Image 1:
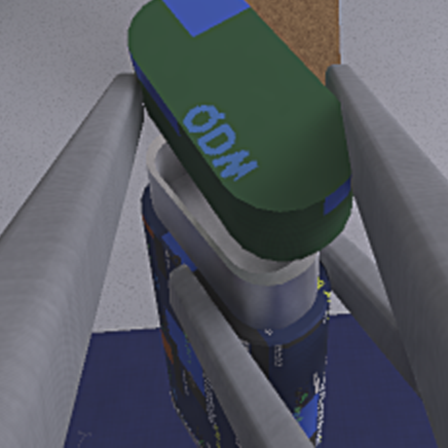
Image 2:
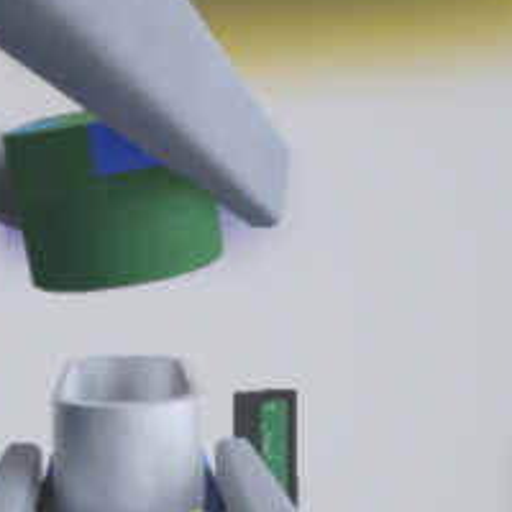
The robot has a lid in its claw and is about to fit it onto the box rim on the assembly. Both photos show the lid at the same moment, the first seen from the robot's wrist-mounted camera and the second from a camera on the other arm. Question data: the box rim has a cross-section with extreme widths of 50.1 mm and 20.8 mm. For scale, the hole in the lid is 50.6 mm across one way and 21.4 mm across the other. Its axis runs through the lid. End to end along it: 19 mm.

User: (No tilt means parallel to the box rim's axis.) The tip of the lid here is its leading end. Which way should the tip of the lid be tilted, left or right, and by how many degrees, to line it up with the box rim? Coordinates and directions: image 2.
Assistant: Left, 9 degrees
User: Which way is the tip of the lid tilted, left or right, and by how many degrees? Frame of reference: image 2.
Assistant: Right, 9 degrees
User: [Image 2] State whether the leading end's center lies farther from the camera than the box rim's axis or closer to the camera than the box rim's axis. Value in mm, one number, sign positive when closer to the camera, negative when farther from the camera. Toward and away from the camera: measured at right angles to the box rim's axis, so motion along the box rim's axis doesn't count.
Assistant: 5
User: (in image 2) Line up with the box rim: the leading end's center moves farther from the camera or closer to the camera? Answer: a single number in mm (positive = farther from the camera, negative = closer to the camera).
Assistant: 5
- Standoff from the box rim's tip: 20 mm
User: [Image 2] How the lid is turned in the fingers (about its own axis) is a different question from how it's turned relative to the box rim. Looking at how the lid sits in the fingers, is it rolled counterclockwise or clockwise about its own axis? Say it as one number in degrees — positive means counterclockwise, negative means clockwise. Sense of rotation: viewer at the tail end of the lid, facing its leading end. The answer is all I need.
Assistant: 31
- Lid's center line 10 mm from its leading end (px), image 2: (119, 177)
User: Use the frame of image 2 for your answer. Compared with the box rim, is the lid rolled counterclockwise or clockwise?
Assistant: Clockwise
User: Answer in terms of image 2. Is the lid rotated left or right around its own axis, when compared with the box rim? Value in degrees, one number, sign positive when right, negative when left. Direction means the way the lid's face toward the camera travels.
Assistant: -3
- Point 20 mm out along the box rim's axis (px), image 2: (123, 246)
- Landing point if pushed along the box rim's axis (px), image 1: (243, 204)
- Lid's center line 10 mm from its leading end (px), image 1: (237, 110)
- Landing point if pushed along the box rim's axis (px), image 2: (134, 380)
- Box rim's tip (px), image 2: (126, 375)
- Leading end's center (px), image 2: (131, 245)
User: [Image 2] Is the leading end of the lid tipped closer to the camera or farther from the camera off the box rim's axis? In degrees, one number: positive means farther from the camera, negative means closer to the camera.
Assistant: 10
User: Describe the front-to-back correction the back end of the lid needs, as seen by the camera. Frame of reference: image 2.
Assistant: Leaning away from the camera
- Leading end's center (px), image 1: (240, 138)
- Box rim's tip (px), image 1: (226, 193)
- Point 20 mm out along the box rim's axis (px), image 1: (222, 128)
